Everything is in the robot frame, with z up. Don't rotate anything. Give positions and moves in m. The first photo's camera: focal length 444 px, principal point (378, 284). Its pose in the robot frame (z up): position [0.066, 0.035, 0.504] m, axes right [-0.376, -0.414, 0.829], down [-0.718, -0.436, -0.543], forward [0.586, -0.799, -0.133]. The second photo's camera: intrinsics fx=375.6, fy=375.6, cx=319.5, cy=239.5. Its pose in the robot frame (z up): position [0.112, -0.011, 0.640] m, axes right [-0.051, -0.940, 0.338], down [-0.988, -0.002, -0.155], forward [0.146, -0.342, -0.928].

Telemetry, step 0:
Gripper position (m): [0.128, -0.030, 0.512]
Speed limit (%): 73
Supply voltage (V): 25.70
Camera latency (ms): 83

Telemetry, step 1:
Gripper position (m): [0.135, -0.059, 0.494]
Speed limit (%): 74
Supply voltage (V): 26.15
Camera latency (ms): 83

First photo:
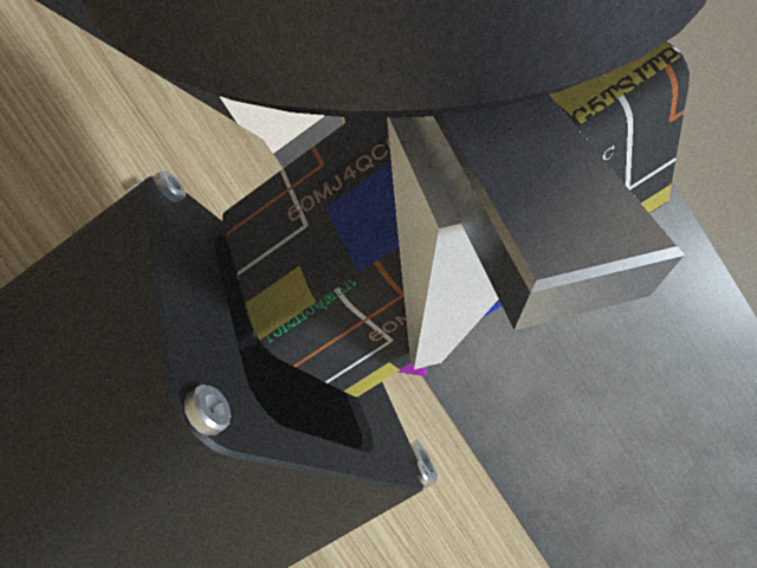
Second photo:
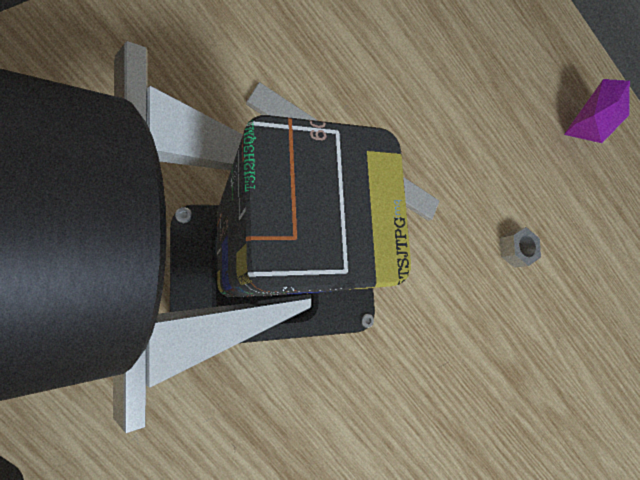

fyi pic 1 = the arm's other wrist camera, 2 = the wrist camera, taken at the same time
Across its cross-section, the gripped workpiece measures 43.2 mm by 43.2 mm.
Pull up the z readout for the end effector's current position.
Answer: 0.494 m

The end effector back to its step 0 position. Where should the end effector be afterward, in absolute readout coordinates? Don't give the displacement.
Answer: [0.128, -0.030, 0.512]

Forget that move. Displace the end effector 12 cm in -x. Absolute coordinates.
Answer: [0.015, -0.059, 0.494]

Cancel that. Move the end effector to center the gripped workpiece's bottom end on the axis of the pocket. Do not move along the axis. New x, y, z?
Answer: [0.125, -0.060, 0.494]
